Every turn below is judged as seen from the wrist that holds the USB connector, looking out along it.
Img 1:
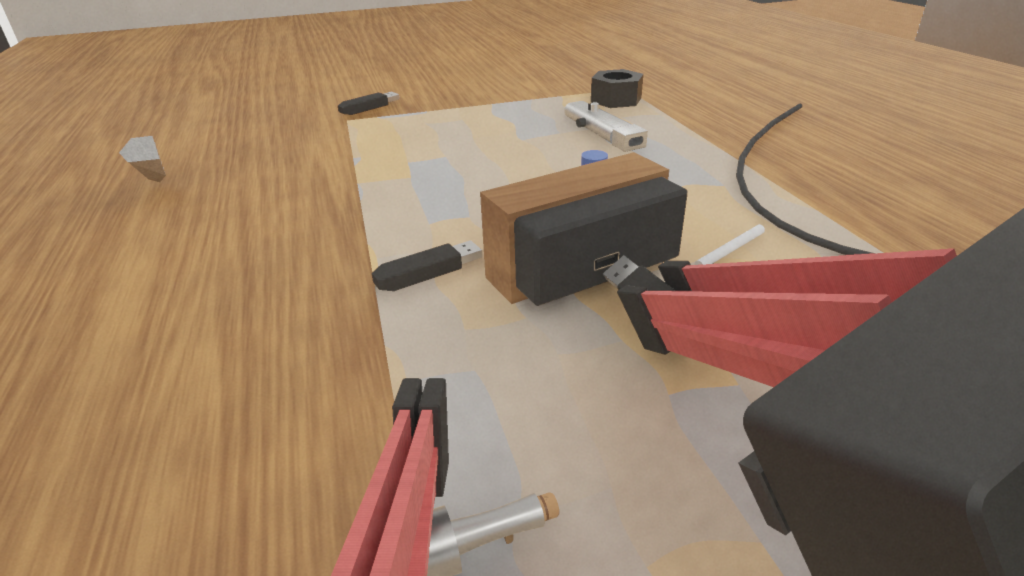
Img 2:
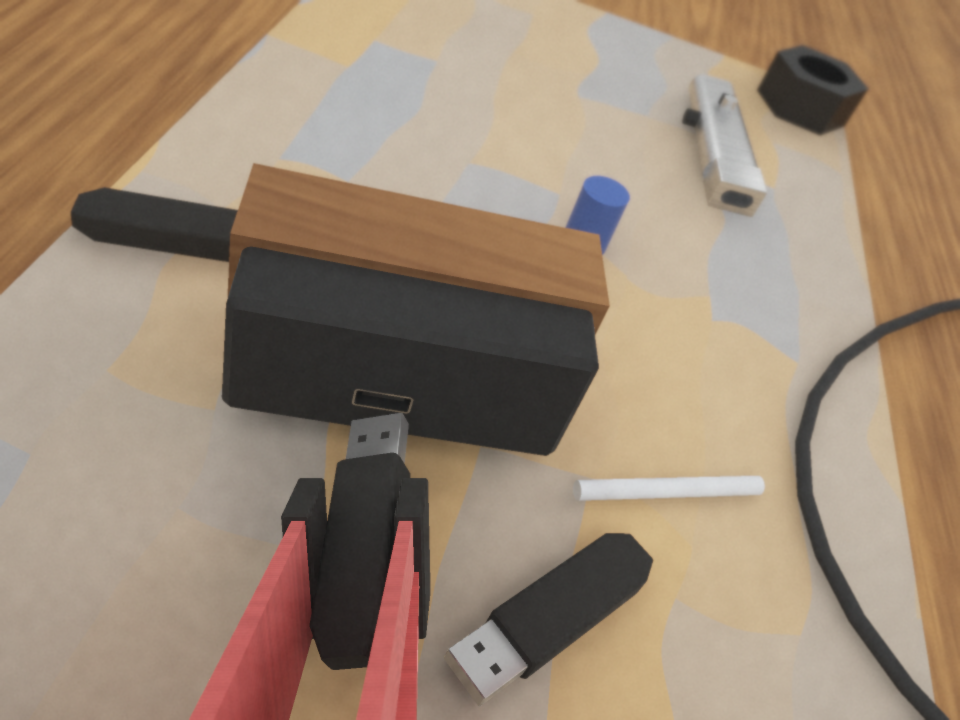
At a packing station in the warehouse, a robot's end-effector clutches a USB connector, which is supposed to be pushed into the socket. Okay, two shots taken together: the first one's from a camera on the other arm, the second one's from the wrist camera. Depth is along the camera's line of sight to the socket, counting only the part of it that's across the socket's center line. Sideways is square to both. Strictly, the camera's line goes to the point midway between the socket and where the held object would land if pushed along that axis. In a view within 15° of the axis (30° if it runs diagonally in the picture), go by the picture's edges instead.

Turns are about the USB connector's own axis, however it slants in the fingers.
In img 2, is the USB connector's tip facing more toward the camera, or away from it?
Away
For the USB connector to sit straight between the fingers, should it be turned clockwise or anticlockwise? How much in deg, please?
16° clockwise
